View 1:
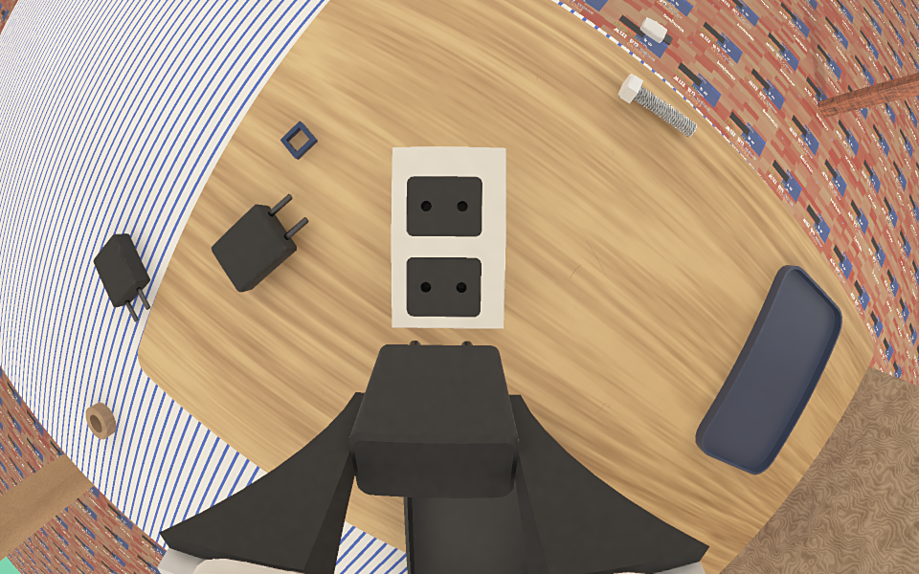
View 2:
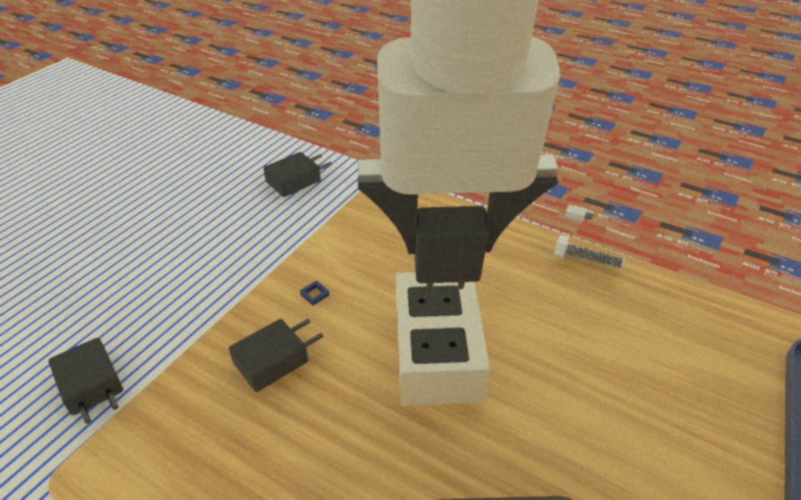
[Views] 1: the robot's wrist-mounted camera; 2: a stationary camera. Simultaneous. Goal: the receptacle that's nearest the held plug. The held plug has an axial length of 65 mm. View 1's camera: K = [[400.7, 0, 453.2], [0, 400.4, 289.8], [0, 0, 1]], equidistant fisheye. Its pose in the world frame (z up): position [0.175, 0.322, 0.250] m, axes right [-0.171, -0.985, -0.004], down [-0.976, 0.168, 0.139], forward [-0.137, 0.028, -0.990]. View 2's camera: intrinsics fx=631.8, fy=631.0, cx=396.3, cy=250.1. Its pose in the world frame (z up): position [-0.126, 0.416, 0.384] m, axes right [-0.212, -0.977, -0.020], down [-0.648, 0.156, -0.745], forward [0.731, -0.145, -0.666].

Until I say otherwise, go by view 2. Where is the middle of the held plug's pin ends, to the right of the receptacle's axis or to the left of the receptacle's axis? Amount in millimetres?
Right, 3 mm
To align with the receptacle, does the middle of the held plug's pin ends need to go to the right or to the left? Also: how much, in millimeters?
Left, 3 mm
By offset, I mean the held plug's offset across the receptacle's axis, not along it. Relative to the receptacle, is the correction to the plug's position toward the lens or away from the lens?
Away from the lens
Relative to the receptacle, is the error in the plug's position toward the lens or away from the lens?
Toward the lens
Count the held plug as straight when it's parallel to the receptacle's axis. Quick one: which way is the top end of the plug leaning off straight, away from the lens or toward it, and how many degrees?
Toward the lens, 11°
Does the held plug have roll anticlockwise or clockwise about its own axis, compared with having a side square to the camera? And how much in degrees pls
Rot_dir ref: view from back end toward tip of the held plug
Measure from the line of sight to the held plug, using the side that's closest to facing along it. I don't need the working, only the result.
Anticlockwise, 9°
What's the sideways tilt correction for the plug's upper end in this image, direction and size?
Left, 2°
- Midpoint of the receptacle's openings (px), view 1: [443, 287]
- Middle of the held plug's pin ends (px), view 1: [440, 345]
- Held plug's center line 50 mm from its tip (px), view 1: [436, 432]
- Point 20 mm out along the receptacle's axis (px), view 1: [442, 292]
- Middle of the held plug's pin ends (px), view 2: [445, 287]
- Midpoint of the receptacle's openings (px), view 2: [439, 345]
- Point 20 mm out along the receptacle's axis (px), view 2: [439, 326]
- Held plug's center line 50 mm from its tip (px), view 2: [450, 236]
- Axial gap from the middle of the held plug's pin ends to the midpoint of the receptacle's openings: 69 mm
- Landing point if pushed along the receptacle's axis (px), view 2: [442, 358]
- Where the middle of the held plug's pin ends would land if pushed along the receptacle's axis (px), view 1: [445, 309]
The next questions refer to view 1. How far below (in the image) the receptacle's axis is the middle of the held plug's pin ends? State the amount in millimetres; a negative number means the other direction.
12
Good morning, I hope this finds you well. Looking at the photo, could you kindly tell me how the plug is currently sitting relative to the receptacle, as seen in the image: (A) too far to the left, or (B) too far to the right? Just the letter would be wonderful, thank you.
B
